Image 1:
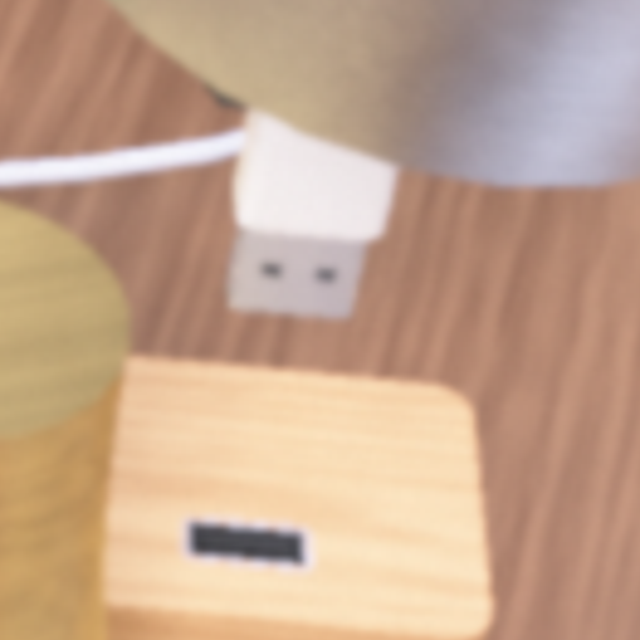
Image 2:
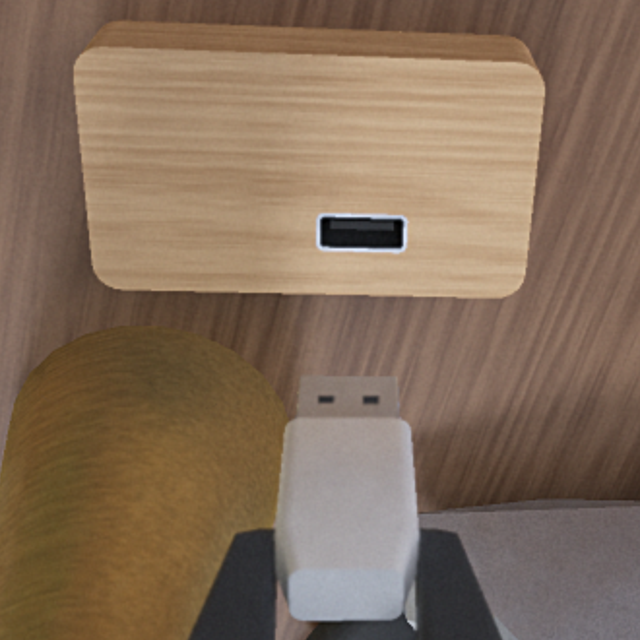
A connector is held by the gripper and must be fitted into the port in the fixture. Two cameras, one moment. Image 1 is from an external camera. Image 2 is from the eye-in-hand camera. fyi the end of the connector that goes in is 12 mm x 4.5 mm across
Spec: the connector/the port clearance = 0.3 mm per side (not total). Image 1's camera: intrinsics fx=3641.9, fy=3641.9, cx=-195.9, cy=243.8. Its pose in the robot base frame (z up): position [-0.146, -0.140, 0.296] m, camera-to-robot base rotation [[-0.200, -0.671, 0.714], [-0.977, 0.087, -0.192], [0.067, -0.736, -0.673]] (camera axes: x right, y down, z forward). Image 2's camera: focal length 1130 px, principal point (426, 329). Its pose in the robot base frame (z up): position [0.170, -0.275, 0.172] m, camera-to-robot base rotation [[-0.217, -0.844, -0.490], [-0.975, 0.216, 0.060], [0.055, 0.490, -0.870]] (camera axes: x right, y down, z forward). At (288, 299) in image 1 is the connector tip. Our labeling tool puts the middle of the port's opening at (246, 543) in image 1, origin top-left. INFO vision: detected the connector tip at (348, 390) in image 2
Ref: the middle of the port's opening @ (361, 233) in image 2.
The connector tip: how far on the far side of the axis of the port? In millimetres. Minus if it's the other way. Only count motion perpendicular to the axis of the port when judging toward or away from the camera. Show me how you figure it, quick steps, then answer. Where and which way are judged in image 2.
Image 2: tip at (348, 390), port at (361, 233)
Image 1: tip at (288, 299), port at (246, 543)
Let g be the gap along the axis, d the offset away from image 2's camera, and s the offset to the right in image 2
s ≈ -1.8 mm
In image 2 it looks 19.4 mm out along the axis: 0.41 g + 0.91 d + 0.01 s = 19.4
In image 1 it looks 24.4 mm out along the axis: 0.7 g - 0.7 d + 0.14 s = 24.4
Solving: g = 39.0 mm, d = 3.8 mm
=> 3.8
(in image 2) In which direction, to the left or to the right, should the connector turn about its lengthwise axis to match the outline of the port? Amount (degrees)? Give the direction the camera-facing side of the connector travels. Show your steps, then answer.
Across its tip, its midline runs from (299, 390) to (397, 390)
Matched to the port, that would run from (299, 389) to (396, 391)
So it's rolled about 1° to the left
=> 1° right
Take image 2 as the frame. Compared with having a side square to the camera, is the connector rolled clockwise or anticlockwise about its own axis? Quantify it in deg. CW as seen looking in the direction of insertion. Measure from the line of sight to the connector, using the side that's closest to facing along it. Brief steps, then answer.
Across its tip, its midline runs from (299, 390) to (397, 390)
Square to the camera, that would run from (299, 390) to (397, 390)
So it's rolled about 0°
=> 0°
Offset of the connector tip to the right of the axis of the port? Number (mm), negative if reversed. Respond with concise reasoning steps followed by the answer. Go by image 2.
Tip at (348, 390), port at (361, 233)
Gap along the axis ≈ 39.0 mm
Pushed straight in, it lands at (349, 254)
Its miss has a component of 12.1 px to the left
Scale that way ≈ 6.56 px/mm
Offset = 12.1 / 6.56 = 1.8 mm
=> -1.8
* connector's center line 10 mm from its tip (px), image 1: (304, 224)
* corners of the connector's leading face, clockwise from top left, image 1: (227, 278), (347, 289), (350, 320), (228, 309)
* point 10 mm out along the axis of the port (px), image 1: (260, 478)
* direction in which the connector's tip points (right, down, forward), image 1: [-0.07, 0.74, 0.67]
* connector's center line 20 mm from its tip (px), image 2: (347, 488)
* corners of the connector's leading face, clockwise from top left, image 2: (299, 374), (397, 375), (396, 406), (299, 405)
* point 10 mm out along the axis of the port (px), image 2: (362, 261)
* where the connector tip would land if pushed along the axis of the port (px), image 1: (230, 566)
